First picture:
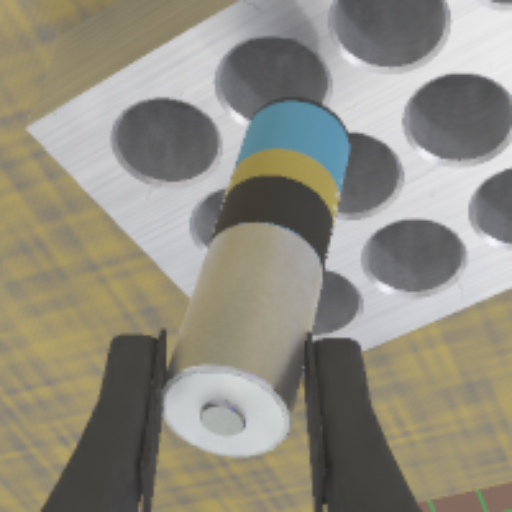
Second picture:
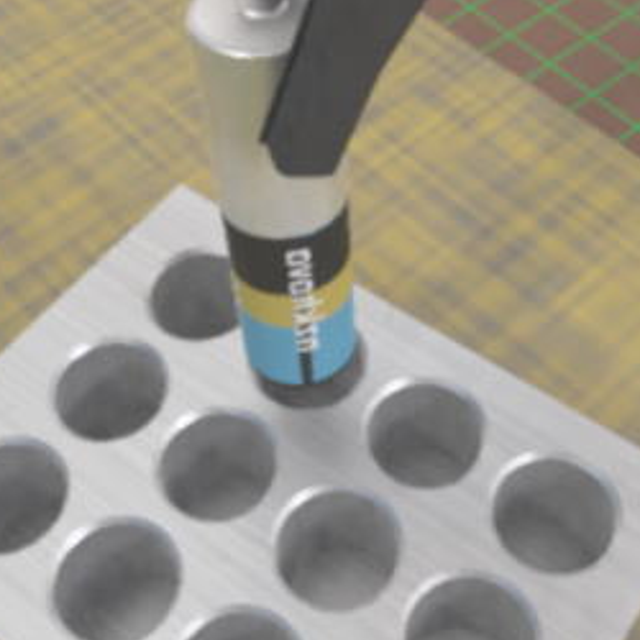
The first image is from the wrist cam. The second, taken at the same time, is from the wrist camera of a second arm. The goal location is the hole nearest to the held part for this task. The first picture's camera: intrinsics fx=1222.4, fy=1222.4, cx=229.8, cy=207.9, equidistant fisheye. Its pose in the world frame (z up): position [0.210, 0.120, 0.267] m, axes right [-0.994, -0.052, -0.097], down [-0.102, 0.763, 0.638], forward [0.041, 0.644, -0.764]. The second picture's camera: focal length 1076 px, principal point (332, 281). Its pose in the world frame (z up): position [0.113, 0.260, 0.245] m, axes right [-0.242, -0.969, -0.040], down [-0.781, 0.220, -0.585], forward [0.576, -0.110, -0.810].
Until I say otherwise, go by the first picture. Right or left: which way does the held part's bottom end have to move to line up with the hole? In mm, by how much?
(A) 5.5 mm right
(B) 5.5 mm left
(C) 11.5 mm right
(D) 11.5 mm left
B
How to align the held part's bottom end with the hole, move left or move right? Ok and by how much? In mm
left, 5.5 mm
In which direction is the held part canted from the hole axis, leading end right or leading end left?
right
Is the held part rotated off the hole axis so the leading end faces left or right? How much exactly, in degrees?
right, 6 deg
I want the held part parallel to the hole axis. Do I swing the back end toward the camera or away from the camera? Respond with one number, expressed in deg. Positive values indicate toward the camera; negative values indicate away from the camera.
-1
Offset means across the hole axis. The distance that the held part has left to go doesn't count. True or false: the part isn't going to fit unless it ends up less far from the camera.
True
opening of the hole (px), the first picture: (273, 85)
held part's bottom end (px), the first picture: (298, 139)
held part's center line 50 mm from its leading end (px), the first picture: (244, 338)
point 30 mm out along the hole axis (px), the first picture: (260, 188)
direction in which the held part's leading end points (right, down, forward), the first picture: [0.20, -0.61, 0.77]
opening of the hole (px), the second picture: (307, 358)
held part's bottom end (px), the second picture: (300, 345)
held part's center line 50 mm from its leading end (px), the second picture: (273, 106)
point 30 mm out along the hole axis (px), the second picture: (296, 256)
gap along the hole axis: 13.5 mm
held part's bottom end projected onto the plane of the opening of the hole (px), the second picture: (305, 386)
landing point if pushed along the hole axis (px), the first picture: (302, 96)
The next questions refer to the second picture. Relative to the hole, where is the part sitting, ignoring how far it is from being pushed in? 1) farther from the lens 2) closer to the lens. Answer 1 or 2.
2
